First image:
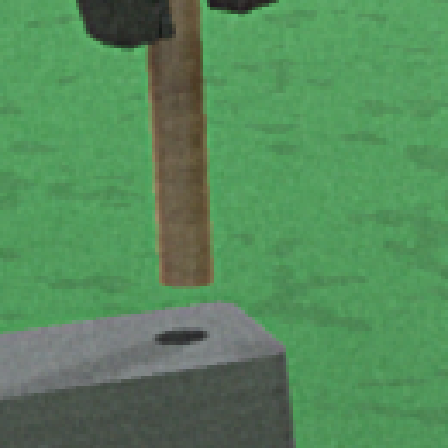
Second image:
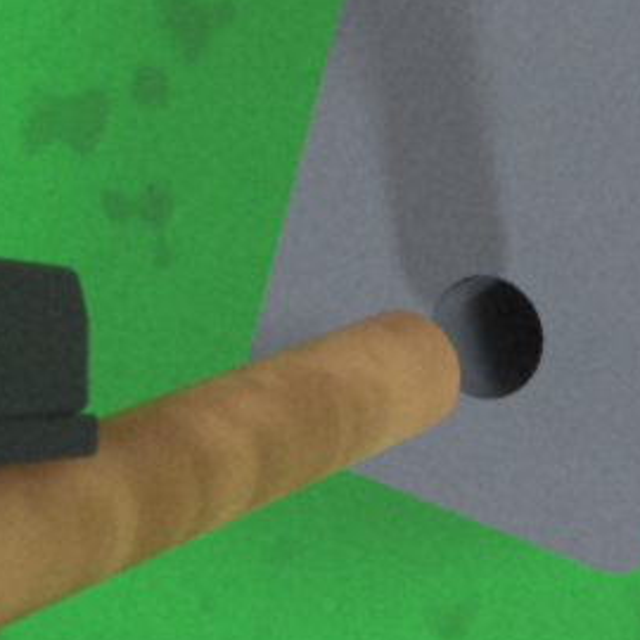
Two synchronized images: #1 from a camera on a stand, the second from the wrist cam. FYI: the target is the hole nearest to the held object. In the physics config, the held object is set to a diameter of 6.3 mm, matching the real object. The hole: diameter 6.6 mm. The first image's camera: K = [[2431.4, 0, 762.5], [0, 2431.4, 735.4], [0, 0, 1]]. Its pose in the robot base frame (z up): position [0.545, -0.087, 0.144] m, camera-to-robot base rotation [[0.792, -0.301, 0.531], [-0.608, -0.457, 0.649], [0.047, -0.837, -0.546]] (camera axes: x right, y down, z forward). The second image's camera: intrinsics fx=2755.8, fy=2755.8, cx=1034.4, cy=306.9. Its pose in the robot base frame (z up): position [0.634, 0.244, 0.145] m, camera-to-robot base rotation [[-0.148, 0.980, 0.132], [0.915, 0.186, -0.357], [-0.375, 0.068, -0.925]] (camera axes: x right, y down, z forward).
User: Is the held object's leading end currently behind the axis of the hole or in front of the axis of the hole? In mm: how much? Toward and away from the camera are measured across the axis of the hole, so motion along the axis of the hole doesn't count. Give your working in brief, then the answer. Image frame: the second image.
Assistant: The second image: leading end at [402, 370], hole at [485, 337]
The first image: leading end at [186, 281], hole at [181, 336]
Let g be the gap along the axis, d the offset away from the second image's camera, and s the offset downward in the second image
s ≈ 0.5 mm
In the second image it looks 4.4 mm out along the axis: 0.45 g + 0.89 d = 4.4
In the first image it looks 6.4 mm out along the axis: 0.96 g - 0.19 d + 0.21 s = 6.4
Solving: g = 6.9 mm, d = 1.5 mm
Answer: 1.5 mm behind
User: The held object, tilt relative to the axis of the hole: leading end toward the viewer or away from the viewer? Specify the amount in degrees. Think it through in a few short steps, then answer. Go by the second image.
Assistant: If it were straight, the held object would be seen about 29° from end-on
It's seen about 31° from end-on
Its tail end leans 31 - 29 = 2° away from the viewer, so its leading end points toward the viewer
Answer: 2° toward
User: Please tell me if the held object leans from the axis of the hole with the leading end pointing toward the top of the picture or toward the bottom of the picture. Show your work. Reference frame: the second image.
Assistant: Leading end at [402, 370]
30 mm back along its center line: [39, 524]
If it were straight, that would be at [45, 473]
The difference has a component of 47.0 px toward the bottom of the picture
At about 25.07 px/mm, that's 47.0 / 25.07 = 1.9 mm
Its tail end leans asin(1.9 / 30) = 4° that way, so its leading end points toward the top of the picture
Answer: up
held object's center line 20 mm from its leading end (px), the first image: [177, 109]
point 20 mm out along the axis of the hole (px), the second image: [290, 392]
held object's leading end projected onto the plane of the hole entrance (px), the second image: [464, 353]
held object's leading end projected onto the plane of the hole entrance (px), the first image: [193, 337]
